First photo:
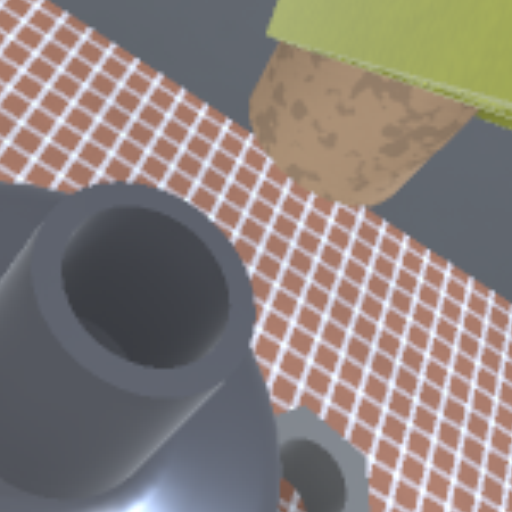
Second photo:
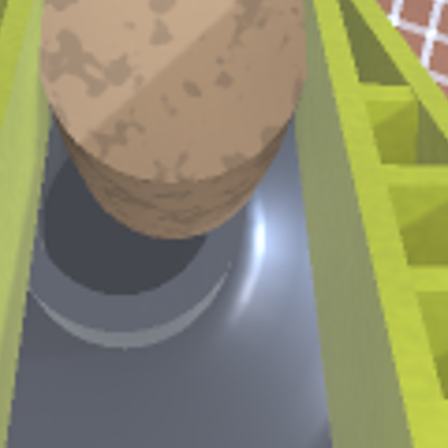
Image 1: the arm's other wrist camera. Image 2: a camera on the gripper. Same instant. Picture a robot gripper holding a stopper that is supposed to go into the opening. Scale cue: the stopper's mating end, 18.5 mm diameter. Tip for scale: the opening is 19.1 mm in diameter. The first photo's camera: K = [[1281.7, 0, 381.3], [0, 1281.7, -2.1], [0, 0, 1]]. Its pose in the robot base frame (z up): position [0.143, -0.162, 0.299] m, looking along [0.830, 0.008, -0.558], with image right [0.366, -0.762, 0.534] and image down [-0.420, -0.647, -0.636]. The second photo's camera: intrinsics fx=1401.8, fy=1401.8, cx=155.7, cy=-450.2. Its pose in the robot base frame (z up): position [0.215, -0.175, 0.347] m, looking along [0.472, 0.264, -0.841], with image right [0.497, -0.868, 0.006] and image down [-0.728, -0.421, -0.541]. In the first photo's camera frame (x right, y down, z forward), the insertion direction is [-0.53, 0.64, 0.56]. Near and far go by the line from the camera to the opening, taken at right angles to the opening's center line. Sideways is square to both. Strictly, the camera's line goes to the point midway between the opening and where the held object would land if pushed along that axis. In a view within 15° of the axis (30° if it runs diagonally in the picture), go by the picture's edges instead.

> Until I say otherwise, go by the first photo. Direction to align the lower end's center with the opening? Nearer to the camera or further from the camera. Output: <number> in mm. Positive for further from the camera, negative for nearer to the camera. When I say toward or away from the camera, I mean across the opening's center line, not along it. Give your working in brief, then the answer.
Lower end at (326, 138), opening at (148, 284)
Gap along the axis ≈ 28.8 mm
Pushed straight in, it lands at (187, 294)
Its miss has a component of 18.4 px further from the camera
Scale that way ≈ 7.49 px/mm
Offset = 18.4 / 7.49 = 2.5 mm
So: -2.5
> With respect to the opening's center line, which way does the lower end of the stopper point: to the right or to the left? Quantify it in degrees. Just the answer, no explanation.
right, 4°
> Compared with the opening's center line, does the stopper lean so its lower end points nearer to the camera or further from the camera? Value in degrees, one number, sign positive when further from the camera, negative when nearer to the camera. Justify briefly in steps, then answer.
Lower end at (326, 138)
10 mm back along its center line: (380, 65)
If it were straight, that would be at (383, 74)
The difference has a component of 5.5 px further from the camera
At about 6.61 px/mm, that's 5.5 / 6.61 = 0.8 mm
Its top leans asin(0.8 / 10) = 5° that way, so its lower end points nearer to the camera
So: -5
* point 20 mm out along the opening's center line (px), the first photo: (238, 177)
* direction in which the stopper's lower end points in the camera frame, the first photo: [-0.51, 0.71, 0.48]
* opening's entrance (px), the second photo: (122, 189)
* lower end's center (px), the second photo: (172, 134)
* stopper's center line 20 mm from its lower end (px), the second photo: (172, 51)
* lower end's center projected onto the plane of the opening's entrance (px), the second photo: (167, 188)
